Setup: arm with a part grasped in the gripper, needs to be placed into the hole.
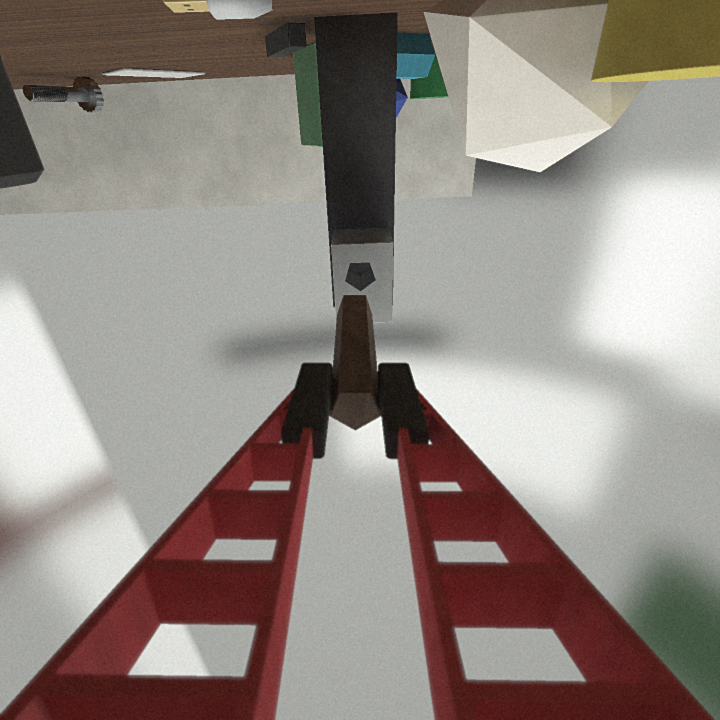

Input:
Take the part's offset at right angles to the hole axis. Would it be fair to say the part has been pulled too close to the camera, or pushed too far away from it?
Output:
pulled

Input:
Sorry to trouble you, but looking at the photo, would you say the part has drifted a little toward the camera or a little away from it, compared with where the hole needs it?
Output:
toward

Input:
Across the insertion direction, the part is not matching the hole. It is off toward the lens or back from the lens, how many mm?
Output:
Toward the lens, 2.6 mm.

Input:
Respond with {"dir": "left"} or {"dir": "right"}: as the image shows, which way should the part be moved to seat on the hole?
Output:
{"dir": "right"}

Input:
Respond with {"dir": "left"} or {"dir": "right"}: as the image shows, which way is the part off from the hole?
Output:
{"dir": "left"}
